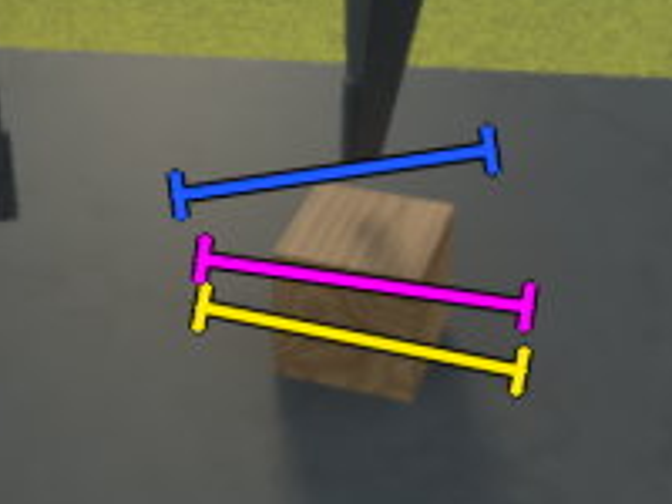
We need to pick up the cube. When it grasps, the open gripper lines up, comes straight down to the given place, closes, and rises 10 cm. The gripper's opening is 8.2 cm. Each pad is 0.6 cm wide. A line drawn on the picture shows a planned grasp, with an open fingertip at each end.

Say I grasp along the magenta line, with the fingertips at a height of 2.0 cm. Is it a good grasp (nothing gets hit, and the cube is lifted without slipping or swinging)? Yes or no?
Yes
